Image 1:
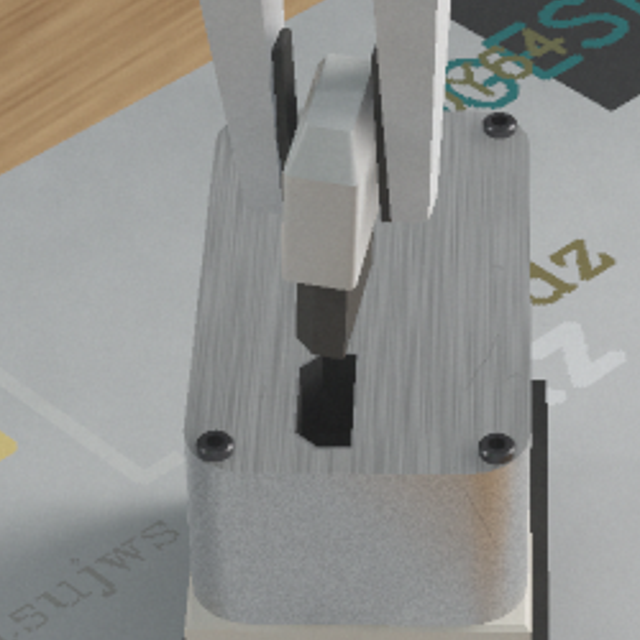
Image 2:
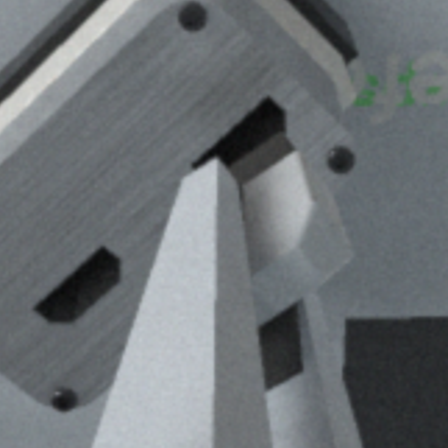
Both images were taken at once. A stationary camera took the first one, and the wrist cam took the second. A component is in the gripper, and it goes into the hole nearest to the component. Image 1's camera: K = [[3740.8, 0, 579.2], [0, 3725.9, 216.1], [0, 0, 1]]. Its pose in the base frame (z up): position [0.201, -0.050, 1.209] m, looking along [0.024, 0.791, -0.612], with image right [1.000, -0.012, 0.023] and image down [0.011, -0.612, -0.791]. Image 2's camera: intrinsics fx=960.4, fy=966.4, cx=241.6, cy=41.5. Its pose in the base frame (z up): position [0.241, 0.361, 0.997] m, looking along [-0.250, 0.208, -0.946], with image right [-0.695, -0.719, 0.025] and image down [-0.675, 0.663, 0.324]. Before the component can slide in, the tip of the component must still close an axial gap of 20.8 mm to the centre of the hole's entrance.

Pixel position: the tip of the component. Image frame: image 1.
(331,308)
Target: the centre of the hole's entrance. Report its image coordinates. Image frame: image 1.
(325,400)
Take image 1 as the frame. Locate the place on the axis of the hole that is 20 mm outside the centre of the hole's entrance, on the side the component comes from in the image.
(323,306)
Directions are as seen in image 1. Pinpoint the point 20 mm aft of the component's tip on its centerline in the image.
(335,216)
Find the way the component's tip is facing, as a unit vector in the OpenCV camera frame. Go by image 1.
[-0.07, 0.74, 0.67]
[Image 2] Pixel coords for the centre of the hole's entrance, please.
(243,144)
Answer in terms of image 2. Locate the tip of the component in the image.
(246,180)
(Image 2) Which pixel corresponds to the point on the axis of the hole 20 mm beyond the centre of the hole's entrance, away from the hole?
(246,187)
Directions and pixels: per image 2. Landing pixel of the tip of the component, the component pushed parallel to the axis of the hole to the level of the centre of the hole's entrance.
(243,135)
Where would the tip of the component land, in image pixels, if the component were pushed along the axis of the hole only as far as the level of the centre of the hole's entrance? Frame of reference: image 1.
(334,405)
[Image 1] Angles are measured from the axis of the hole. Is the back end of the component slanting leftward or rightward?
It slants rightward.
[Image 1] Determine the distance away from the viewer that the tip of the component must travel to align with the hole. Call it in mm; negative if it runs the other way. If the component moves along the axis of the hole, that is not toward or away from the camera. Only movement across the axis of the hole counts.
+1.5
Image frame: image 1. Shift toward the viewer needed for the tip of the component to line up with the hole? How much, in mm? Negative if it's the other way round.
-1.5
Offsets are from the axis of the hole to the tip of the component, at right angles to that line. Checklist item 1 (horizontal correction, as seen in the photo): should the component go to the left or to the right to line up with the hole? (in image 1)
Left
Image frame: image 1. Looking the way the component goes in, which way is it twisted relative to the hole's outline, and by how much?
Clockwise, 9°
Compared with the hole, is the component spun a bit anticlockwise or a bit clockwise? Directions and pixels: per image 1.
clockwise
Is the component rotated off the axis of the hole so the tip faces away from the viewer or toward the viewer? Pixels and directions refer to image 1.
Away
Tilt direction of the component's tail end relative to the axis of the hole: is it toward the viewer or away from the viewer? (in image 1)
Toward
